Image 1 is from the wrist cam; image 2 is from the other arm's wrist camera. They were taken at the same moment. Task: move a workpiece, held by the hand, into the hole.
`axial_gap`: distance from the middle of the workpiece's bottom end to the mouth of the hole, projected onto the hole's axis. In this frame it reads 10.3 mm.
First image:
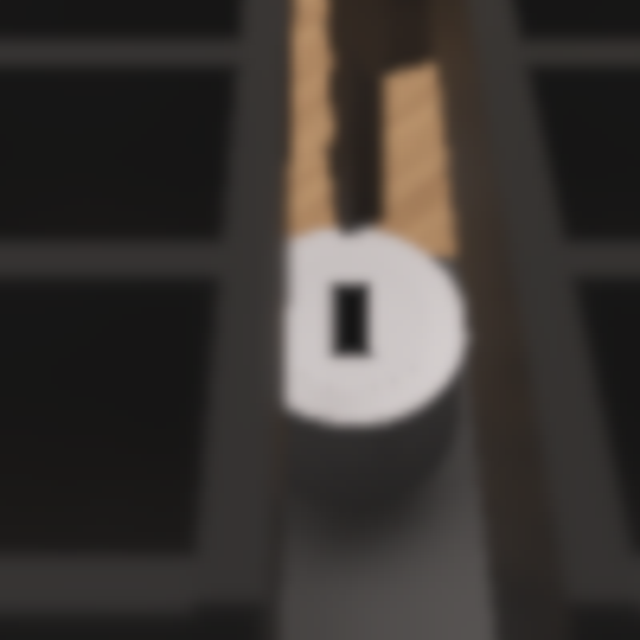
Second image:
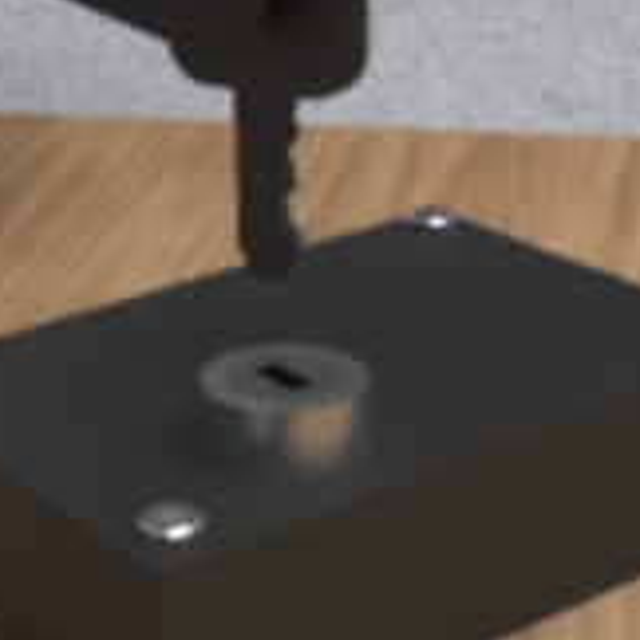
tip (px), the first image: (354, 224)
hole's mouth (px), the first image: (350, 320)
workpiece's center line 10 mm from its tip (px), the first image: (354, 112)
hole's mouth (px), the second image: (283, 377)
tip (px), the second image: (271, 278)
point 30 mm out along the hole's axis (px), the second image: (275, 96)
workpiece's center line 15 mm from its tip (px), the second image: (268, 137)
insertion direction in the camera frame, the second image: [0.04, 0.98, 0.21]
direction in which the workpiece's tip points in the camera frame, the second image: [0.04, 0.98, 0.18]
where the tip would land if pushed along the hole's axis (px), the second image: (274, 372)
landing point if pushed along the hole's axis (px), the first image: (350, 336)
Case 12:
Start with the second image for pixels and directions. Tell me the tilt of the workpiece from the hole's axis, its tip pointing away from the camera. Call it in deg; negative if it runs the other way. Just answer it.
-1.6
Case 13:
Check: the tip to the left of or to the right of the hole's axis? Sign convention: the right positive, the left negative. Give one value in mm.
-0.9
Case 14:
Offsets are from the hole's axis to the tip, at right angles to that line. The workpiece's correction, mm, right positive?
0.9 mm
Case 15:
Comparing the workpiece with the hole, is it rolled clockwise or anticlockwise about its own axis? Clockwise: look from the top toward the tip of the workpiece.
anticlockwise
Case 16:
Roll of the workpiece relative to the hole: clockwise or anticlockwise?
anticlockwise
